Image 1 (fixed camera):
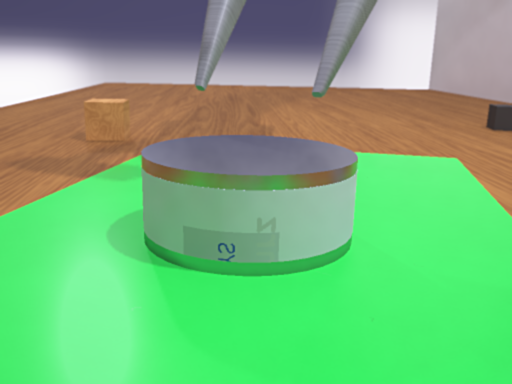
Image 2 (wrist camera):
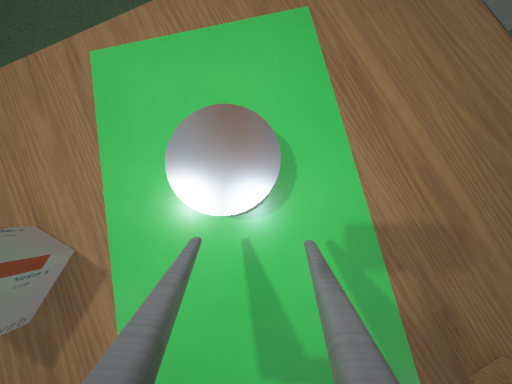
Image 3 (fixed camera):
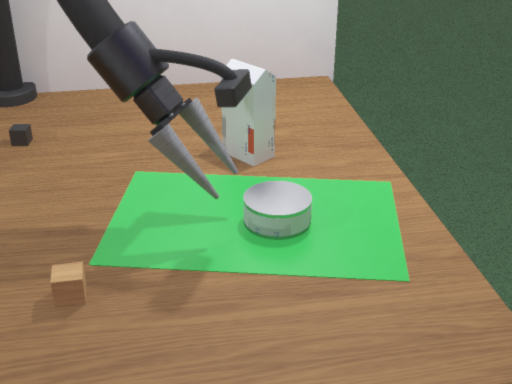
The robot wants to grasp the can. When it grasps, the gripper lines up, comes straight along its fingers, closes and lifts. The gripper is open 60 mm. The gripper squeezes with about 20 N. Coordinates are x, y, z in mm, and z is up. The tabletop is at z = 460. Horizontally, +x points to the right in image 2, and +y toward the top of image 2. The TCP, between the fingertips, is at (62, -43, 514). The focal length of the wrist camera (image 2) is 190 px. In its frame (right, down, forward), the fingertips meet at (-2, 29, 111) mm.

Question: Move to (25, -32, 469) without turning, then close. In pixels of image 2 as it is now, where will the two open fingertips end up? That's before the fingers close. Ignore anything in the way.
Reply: (174, 219) and (246, 221)

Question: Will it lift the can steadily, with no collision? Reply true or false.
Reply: false
